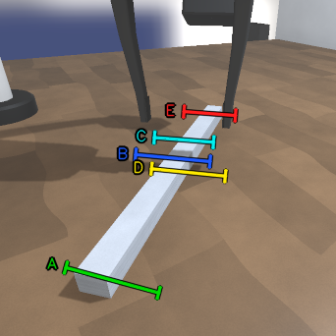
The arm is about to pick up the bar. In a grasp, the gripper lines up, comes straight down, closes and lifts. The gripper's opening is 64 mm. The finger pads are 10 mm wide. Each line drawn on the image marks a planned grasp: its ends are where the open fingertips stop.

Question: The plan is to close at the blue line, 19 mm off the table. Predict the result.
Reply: The fingers miss it, and close on air.
